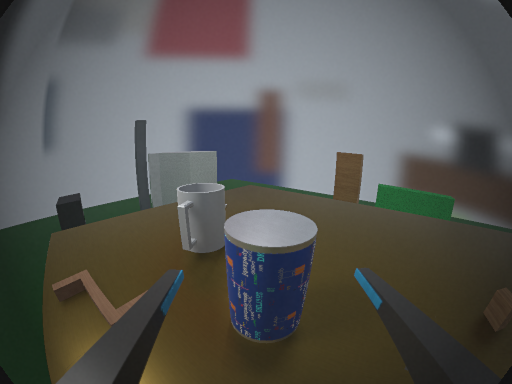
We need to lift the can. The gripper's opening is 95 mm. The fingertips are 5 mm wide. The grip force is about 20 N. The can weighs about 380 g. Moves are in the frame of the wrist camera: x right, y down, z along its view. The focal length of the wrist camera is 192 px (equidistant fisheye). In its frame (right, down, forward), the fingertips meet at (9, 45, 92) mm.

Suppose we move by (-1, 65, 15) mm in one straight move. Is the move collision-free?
Yes.

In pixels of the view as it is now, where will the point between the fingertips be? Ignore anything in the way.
(266, 344)

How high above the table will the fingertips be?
38 mm

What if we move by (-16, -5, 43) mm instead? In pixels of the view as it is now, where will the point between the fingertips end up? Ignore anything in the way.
(245, 247)

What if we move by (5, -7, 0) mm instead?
(282, 265)

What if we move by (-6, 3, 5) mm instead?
(259, 279)

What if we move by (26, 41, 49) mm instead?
(298, 294)
